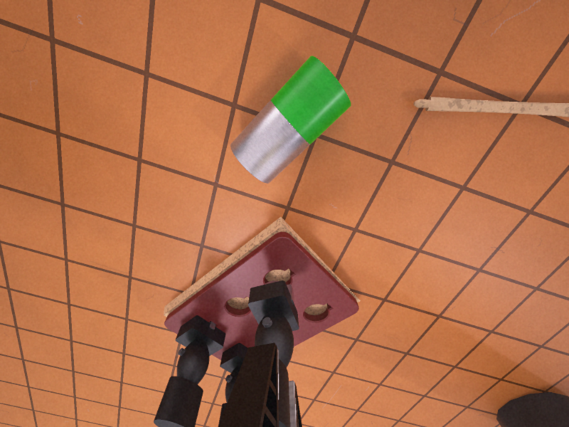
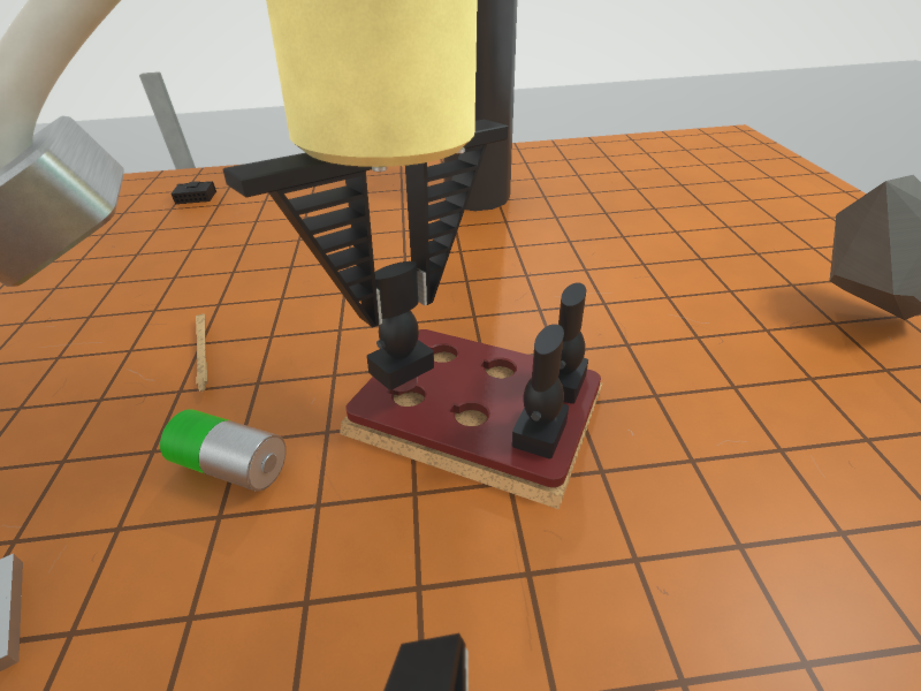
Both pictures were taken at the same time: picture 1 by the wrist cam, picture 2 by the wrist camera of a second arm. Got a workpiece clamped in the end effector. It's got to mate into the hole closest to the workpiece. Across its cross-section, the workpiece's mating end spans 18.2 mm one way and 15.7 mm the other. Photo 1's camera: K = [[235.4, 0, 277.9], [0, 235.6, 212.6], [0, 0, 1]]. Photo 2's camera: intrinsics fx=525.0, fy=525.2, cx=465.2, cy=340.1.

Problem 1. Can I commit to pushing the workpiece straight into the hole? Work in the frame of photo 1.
Not yet. Twist the workpiece 24 deg anticlockwise, as seen from its rear end. Move the workpiece 1.8 mm to the right and 3.3 mm further from the camera. Then slide it straight in.
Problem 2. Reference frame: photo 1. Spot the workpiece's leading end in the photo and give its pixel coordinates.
(274, 290)
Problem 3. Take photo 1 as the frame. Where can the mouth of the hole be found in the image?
(277, 281)
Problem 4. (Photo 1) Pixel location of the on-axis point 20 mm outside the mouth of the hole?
(278, 307)
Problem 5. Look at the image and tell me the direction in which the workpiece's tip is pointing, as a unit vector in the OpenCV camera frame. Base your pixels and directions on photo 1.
[-0.01, -0.48, 0.88]
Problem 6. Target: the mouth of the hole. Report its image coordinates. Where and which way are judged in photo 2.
(409, 394)
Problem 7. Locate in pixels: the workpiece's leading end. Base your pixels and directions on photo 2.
(402, 381)
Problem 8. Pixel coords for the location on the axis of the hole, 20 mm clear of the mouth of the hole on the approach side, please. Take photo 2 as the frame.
(406, 363)
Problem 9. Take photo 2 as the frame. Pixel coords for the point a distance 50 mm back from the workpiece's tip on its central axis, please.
(395, 294)
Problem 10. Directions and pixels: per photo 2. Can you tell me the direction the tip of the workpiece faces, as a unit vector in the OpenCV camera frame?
[-0.01, 0.82, 0.57]
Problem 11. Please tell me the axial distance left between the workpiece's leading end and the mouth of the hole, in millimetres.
10.8 mm
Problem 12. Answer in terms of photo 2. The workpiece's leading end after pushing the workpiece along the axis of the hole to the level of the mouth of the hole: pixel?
(404, 398)
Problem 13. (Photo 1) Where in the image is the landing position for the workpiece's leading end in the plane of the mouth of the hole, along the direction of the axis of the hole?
(274, 276)
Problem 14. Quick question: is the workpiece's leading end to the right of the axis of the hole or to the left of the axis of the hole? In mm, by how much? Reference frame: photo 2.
Left, 2.7 mm
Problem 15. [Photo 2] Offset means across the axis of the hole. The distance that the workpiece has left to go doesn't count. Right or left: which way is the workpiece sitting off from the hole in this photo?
left
